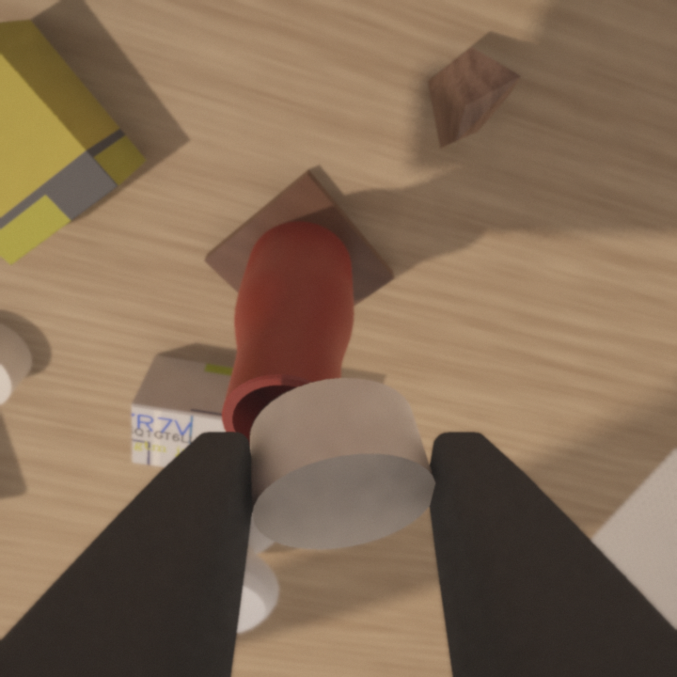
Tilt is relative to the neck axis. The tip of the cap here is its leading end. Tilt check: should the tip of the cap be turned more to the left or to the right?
right
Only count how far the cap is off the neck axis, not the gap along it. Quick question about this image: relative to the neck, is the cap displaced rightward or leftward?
It's displaced rightward.
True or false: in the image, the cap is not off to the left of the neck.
True
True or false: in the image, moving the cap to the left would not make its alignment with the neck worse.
True
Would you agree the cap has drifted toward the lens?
Yes
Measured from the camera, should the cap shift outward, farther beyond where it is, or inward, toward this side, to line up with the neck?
Outward
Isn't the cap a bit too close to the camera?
Yes
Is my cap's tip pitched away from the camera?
No.
